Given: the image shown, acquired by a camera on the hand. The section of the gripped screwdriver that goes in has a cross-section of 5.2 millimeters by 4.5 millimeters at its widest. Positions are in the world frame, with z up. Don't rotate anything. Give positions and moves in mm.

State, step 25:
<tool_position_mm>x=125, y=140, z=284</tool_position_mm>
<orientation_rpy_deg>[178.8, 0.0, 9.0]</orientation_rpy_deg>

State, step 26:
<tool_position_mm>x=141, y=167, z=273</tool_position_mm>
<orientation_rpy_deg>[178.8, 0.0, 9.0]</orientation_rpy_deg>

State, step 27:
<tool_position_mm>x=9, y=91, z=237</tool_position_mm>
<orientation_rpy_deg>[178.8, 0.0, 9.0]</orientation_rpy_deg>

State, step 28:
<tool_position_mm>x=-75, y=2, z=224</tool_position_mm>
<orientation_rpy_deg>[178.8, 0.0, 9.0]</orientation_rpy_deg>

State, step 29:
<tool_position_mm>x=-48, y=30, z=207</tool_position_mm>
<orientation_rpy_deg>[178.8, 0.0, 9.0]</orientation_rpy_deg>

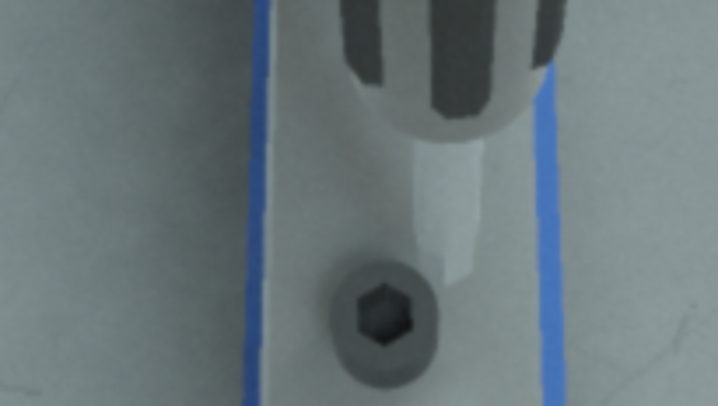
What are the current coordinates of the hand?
x=-48, y=30, z=207
